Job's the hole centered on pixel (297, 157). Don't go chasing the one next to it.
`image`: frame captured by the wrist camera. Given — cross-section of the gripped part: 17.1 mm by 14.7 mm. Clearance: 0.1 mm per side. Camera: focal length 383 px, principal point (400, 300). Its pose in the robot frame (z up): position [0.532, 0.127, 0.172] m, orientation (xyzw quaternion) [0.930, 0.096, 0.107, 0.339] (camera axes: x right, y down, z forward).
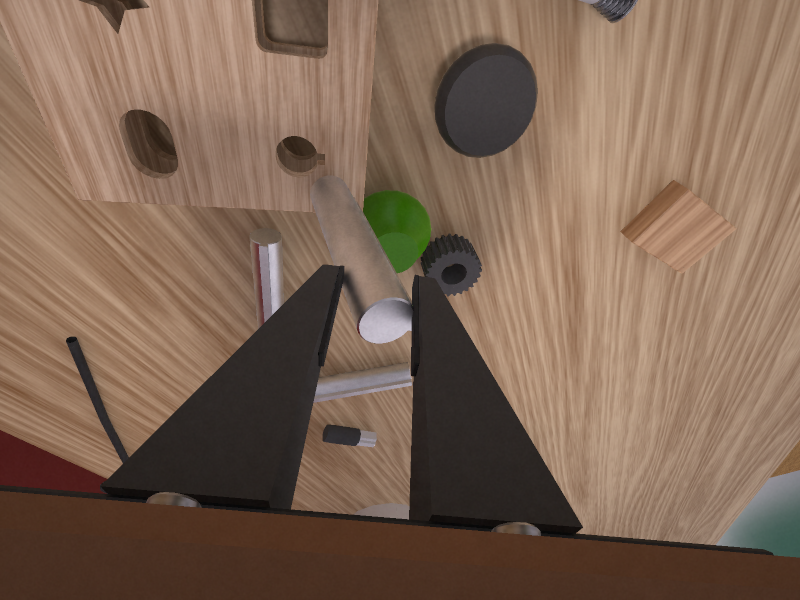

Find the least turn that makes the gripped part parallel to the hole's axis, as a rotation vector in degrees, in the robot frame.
[3, -10, 0]

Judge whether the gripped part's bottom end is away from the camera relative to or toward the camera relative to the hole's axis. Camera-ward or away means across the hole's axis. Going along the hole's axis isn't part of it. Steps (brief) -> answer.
Tip at (329, 193), hole at (297, 157)
Gap along the axis ≈ 2.1 mm
Pushed straight in, it lands at (329, 191)
Its miss has a component of 28.5 px away from the camera
Scale that way ≈ 2.58 px/mm
Offset = 28.5 / 2.58 = 11.0 mm
Answer: Away

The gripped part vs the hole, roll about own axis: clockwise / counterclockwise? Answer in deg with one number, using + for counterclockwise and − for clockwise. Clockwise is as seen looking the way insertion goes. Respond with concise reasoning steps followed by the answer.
Across its tip, its midline runs from (309, 187) to (349, 200)
Matched to the hole, that would run from (307, 194) to (350, 193)
So it's rolled about 19° clockwise
Answer: -19

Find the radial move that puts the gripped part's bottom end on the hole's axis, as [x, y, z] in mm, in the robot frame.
[-13.1, 10.6, 0.0]

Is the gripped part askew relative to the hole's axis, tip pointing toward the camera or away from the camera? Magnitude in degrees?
3° away

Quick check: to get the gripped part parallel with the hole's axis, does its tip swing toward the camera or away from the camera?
Toward

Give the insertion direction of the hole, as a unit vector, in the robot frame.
[0.00, 0.00, -1.00]

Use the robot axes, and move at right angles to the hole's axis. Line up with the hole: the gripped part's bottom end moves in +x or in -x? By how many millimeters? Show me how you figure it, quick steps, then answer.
Move right ≈ -12.7 mm, along [1.00, 0.03, 0.00]
Move away from the camera ≈ -11.0 mm, along [0.03, -1.00, 0.00]
x: -12.7 × 1.0 + -11.0 × 0.03 = -13.0 mm
Answer: 13.0 mm -x

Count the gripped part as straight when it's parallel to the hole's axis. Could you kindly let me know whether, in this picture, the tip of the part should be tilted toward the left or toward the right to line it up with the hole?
The tip should be tilted toward the right.

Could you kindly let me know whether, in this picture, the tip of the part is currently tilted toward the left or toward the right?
The tip is tilted toward the left.

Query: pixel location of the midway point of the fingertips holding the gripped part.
(378, 276)

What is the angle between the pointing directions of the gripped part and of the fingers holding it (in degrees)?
20

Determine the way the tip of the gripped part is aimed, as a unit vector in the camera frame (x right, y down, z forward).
[-0.32, -0.62, 0.72]

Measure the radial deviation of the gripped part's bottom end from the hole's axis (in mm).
16.8
